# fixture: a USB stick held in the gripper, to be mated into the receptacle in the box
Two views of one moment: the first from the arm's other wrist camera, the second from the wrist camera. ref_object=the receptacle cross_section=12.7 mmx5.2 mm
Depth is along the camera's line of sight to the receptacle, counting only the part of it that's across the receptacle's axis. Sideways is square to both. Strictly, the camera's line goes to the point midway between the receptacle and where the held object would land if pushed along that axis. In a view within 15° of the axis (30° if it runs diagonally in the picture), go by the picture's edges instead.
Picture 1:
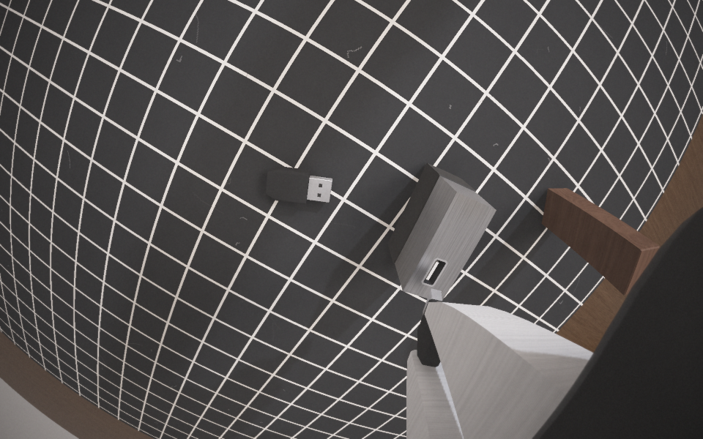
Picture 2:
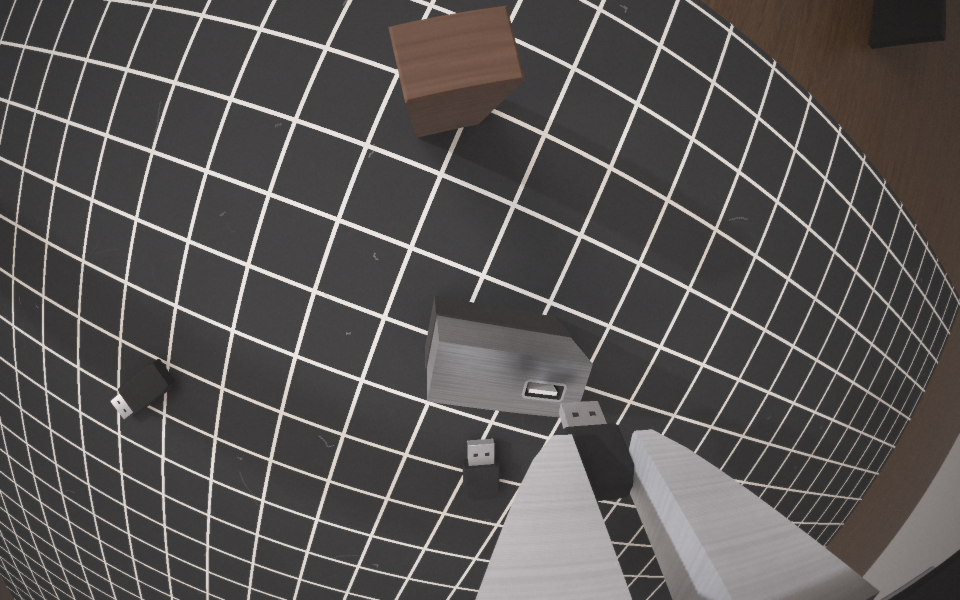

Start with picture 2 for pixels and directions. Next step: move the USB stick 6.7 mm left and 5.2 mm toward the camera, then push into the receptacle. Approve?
No. Tilt the USB stick's tail end 9 degrees right and 10 degrees toward the camera, pivoting on its tip. Turn it 11 degrees clockwise, as seen from its tail end. Then make that move, and push it straight in.
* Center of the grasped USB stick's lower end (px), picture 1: [431, 300]
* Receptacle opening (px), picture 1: [434, 272]
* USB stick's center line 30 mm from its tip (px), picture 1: [434, 346]
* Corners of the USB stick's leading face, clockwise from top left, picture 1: [431, 288], [441, 290], [432, 313], [422, 310]
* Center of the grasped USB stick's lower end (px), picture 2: [578, 406]
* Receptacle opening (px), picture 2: [544, 391]
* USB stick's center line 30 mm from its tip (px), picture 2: [604, 483]
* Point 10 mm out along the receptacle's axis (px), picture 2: [552, 406]
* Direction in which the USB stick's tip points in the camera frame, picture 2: [-0.07, -0.49, 0.87]
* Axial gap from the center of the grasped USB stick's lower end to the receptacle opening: 9.6 mm
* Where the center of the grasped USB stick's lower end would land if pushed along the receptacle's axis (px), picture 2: [569, 392]
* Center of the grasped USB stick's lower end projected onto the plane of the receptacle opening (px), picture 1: [426, 288]
